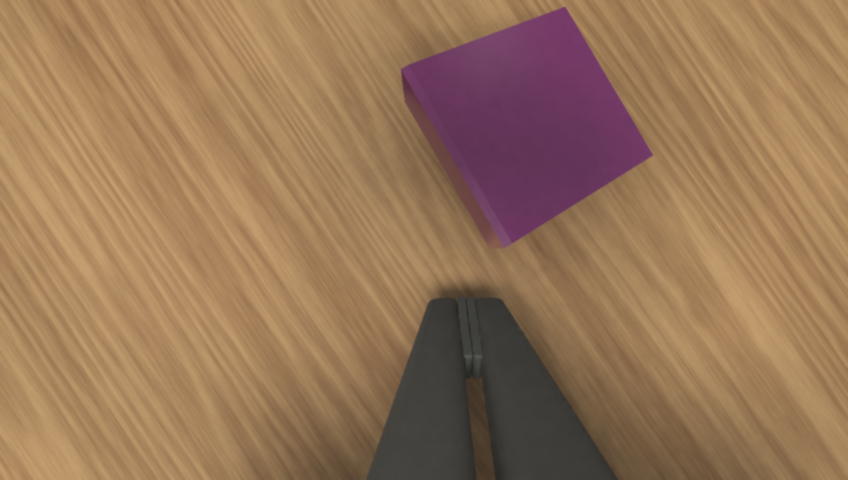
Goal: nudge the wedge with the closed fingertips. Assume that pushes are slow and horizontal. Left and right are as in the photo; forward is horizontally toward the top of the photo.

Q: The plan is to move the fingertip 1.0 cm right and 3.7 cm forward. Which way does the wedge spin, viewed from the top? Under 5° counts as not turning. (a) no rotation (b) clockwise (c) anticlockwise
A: c
